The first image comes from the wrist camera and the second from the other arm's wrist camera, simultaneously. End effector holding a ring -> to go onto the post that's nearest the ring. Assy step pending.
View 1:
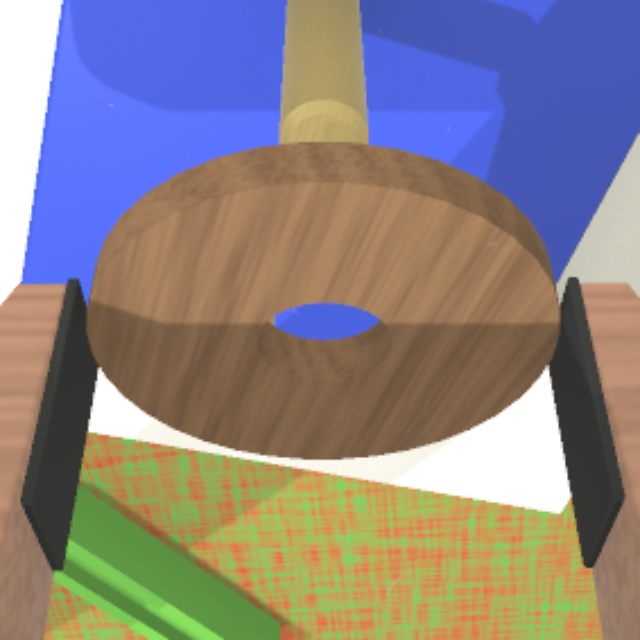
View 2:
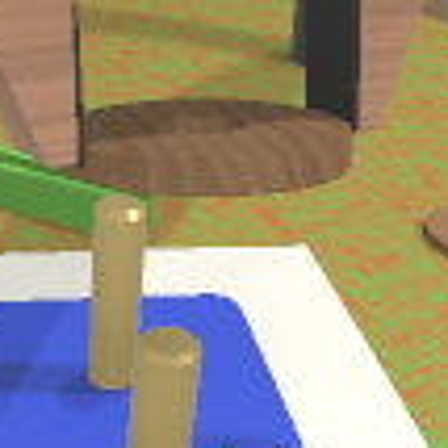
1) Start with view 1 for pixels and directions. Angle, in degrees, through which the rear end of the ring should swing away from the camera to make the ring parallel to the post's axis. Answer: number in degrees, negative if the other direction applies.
-10.9

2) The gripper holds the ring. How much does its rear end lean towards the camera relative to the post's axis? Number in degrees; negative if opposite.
-10.9

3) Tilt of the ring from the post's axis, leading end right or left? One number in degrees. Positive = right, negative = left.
0.3

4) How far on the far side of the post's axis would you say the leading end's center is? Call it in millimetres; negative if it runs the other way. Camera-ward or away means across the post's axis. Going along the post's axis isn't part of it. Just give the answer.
-5

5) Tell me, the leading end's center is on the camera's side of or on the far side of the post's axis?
Camera's side
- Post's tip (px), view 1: (324, 143)
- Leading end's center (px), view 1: (324, 302)
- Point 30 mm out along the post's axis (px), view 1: (325, 302)
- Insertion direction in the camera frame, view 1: [-0.02, -0.59, 0.81]
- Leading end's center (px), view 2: (203, 157)
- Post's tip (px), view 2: (169, 340)
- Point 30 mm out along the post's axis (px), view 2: (184, 177)
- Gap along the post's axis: 35 mm
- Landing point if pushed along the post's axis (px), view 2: (183, 356)
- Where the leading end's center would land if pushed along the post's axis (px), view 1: (323, 110)

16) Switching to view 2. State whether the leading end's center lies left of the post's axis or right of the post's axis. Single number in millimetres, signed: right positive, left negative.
3

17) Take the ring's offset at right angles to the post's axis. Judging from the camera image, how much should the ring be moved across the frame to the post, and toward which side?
3 mm toward the left
